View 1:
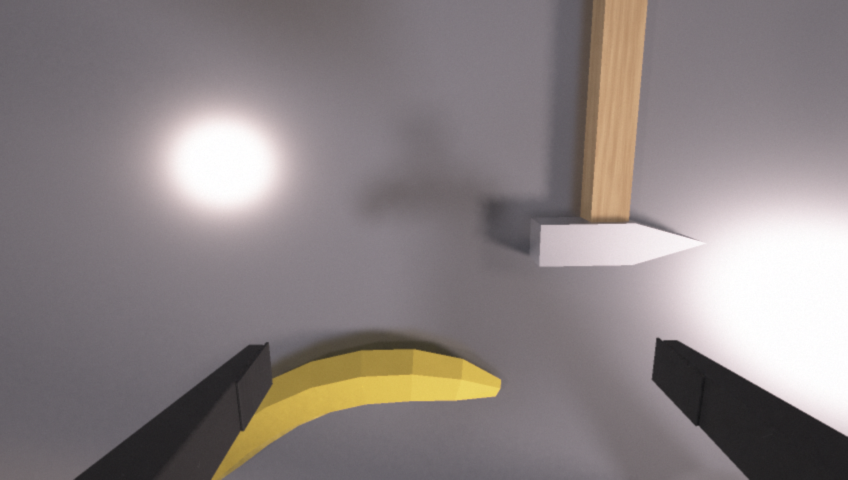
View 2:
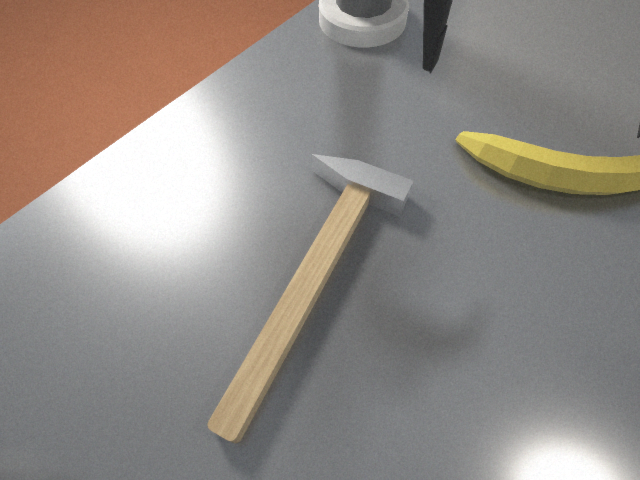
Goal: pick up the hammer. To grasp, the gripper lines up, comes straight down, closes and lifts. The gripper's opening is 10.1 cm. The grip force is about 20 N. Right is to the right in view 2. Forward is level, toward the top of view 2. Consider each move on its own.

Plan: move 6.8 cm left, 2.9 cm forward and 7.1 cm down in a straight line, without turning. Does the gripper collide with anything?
No.

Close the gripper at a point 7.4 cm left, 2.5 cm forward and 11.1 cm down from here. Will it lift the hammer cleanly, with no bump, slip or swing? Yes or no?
Yes

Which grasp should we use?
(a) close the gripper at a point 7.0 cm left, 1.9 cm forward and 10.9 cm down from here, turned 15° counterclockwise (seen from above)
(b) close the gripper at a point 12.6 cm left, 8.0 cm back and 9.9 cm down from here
(a)

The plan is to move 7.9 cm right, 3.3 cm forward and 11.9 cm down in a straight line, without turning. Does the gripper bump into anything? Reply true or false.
true

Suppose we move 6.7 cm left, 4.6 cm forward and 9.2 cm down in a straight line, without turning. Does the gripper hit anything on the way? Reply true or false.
false

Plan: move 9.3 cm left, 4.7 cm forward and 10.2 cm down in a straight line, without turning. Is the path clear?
No.
